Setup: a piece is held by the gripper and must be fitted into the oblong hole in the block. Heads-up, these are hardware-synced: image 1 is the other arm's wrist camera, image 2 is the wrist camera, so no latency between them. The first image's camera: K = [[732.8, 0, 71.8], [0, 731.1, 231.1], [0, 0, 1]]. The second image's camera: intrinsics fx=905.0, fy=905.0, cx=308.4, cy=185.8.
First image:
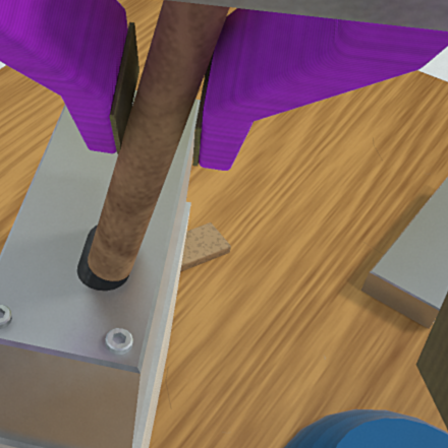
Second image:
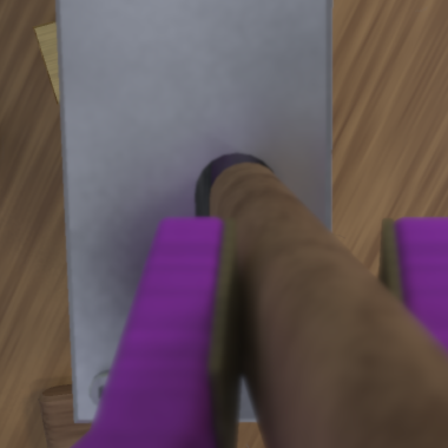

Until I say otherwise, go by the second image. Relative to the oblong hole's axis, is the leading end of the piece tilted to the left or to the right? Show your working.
Leading end at [246, 232]
50 mm back along its center line: [320, 365]
If it were straight, that would be at [210, 365]
The difference has a component of 109.4 px to the right
At about 12.45 px/mm, that's 109.4 / 12.45 = 8.8 mm
Its tail end leans asin(8.8 / 50) = 10° that way, so its leading end points to the left
Answer: Left

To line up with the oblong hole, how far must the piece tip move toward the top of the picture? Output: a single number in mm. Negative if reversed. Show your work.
Leading end at [246, 232], oblong hole at [238, 229]
Gap along the axis ≈ 1.8 mm
Pushed straight in, it lands at [247, 229]
Its miss has a component of 0.0 px toward the bottom of the picture
Scale that way ≈ 7.18 px/mm
Offset = 0.0 / 7.18 = 0.0 mm
Answer: 0.0

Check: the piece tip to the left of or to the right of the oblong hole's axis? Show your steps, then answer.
Leading end at [246, 232], oblong hole at [238, 229]
Gap along the axis ≈ 1.8 mm
Pushed straight in, it lands at [247, 229]
Its miss has a component of 9.0 px to the right
Scale that way ≈ 7.34 px/mm
Offset = 9.0 / 7.34 = 1.2 mm
Answer: Right

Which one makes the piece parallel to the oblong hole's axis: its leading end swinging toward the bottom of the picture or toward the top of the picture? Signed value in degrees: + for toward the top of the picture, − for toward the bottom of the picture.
0
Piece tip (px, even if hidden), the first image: [113, 250]
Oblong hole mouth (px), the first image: [107, 254]
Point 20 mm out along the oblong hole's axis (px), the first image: [110, 189]
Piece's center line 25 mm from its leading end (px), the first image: [139, 171]
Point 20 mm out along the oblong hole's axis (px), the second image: [226, 265]
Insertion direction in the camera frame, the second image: [-0.01, -0.16, 0.99]
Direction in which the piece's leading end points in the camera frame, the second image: [-0.19, -0.17, 0.97]
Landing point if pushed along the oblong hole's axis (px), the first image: [113, 255]

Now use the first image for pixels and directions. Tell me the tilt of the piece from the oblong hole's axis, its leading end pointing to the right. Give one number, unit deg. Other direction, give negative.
-10

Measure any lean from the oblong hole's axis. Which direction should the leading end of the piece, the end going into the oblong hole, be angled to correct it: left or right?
right
